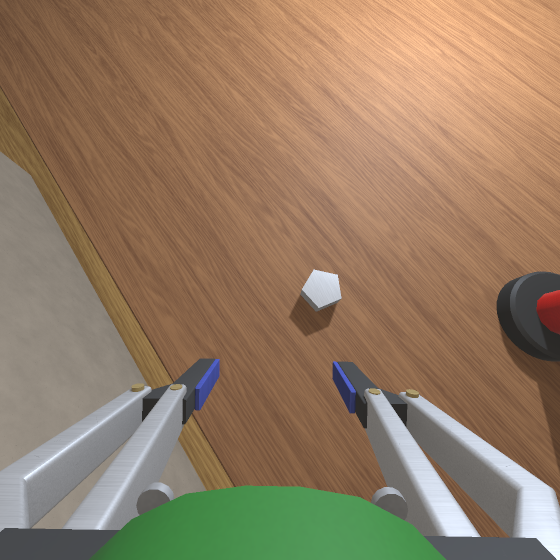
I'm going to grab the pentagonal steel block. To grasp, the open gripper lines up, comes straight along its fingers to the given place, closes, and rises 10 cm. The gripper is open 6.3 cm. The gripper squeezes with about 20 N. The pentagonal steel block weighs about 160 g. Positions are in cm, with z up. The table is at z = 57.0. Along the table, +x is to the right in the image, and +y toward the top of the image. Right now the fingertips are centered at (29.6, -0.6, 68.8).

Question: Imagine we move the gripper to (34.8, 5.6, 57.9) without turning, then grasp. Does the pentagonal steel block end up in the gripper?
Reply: No.
